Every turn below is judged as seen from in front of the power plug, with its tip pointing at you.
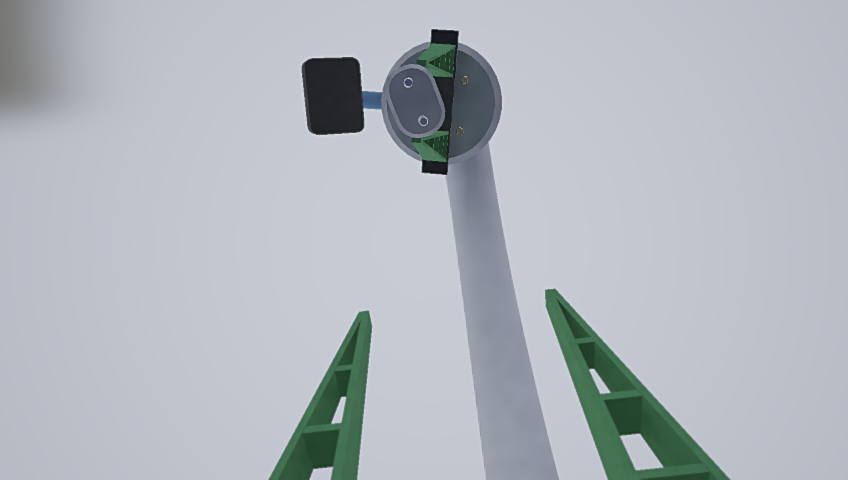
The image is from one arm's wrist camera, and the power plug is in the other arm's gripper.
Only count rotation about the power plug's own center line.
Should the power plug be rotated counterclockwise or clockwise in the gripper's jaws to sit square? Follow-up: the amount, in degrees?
clockwise, 26 degrees
